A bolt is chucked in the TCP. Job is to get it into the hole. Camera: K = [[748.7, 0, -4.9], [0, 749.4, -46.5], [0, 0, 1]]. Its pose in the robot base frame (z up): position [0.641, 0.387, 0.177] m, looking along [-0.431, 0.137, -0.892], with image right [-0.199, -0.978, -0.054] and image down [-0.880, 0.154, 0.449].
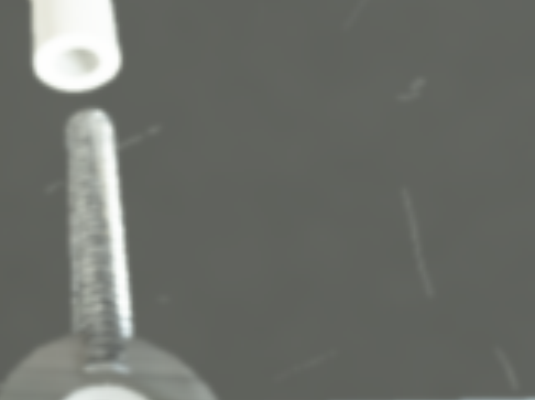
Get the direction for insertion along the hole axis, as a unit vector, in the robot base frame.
[0.26, 0.00, -0.97]
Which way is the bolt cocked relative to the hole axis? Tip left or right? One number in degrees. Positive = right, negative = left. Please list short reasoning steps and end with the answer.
Tip at (89, 125)
20 mm back along its center line: (100, 289)
If it were straight, that would be at (110, 305)
The difference has a component of 8.2 px left
At about 11.01 px/mm, that's 8.2 / 11.01 = 0.7 mm
Its back end leans asin(0.7 / 20) = 2° that way, so its tip points right
Answer: +2
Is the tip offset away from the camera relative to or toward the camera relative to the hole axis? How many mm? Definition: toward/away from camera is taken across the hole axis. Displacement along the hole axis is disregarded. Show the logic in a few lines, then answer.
Tip at (89, 125), hole at (76, 62)
Gap along the axis ≈ 8.2 mm
Pushed straight in, it lands at (83, 68)
Its miss has a component of 6.1 px away from the camera
Scale that way ≈ 5.39 px/mm
Offset = 6.1 / 5.39 = 1.1 mm
Answer: Away, 1.1 mm
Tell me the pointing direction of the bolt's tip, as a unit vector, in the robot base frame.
[0.12, -0.03, -0.99]
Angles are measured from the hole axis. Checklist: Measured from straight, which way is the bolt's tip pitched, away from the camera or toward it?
The tip is pitched 8° away from the camera.
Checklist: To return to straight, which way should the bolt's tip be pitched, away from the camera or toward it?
The tip should be pitched 8° toward the camera.
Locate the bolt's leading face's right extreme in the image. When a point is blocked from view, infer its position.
(111, 123)
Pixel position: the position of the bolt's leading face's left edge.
(68, 126)
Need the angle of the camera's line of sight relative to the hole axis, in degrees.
50°
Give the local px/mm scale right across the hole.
8.4
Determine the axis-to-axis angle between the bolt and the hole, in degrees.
9°
